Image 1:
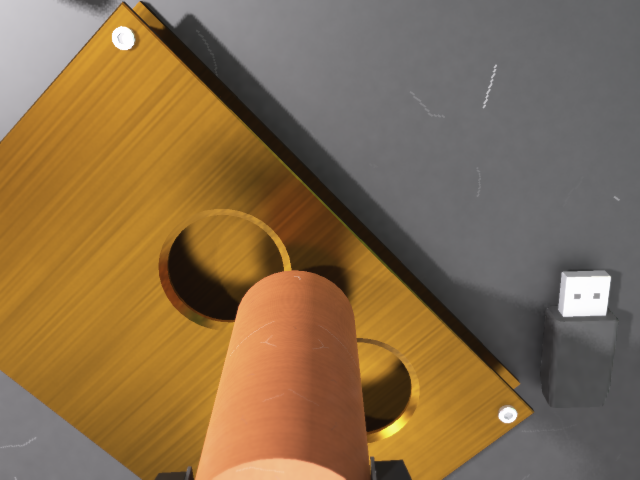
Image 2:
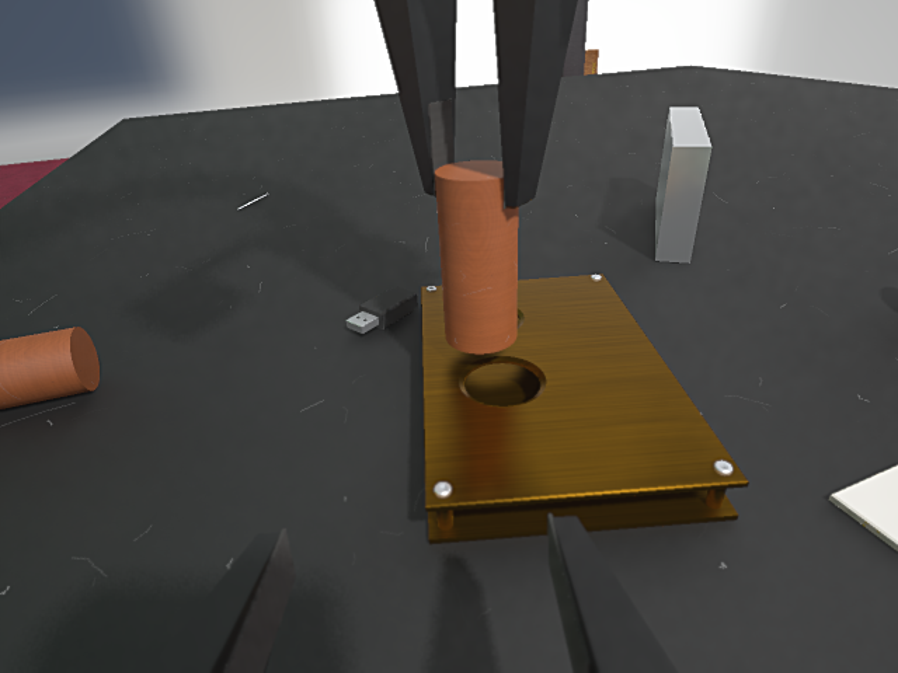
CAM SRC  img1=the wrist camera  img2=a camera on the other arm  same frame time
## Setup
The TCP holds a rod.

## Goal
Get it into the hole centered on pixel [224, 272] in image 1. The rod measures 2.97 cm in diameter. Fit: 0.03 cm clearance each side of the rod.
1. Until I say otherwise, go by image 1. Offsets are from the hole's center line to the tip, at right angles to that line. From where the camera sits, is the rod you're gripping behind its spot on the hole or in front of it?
Behind
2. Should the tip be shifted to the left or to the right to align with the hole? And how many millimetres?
left, 20.3 mm
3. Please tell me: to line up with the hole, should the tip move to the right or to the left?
left
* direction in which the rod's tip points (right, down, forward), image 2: [0.05, 0.86, 0.50]
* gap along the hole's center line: 9.1 mm
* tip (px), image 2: (480, 334)
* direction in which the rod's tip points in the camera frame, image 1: [0.00, -0.36, 0.93]
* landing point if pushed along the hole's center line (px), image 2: (481, 353)
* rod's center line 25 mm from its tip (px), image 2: (479, 279)
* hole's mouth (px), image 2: (502, 379)
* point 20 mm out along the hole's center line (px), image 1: (212, 306)
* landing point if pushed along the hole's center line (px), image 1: (297, 308)
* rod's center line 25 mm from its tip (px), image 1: (291, 381)
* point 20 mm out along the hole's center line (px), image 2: (502, 336)
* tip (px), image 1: (295, 324)
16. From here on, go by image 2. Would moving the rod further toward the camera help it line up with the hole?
Yes
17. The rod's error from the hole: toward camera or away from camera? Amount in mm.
Away from camera, 19.4 mm.
